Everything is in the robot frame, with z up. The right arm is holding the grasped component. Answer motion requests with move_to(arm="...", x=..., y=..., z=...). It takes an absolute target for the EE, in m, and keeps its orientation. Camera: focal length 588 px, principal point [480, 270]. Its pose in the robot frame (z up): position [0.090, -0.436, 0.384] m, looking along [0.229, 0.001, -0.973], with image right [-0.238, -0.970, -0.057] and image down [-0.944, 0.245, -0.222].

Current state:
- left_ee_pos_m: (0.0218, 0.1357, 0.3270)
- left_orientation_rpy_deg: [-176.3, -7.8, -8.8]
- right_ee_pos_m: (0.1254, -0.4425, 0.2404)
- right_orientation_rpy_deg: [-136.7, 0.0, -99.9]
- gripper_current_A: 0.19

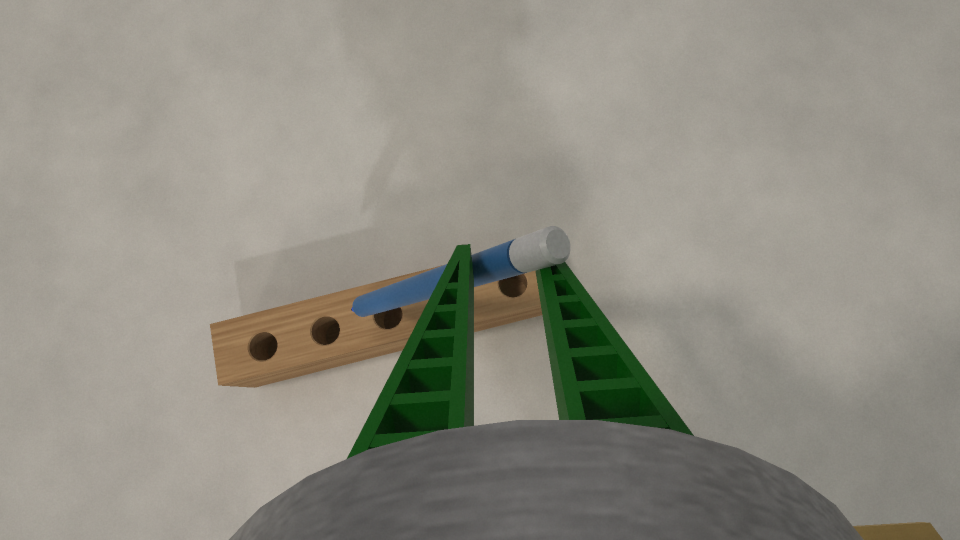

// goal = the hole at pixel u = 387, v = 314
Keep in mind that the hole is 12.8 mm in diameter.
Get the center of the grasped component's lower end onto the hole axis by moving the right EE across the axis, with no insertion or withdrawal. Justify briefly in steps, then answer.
Now at (0.1254, -0.4425, 0.2404)
Move by (-0.0013, -0.0102, 0.0000)
x: 0.1254 - 0.0013 = 0.1241
y: -0.4425 - 0.0102 = -0.4527
z: 0.2404 + 0.0000 = 0.2404
Answer: move_to(arm="right", x=0.1241, y=-0.4527, z=0.2404)

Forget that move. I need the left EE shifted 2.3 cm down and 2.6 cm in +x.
move_to(arm="left", x=0.0478, y=0.1357, z=0.3040)
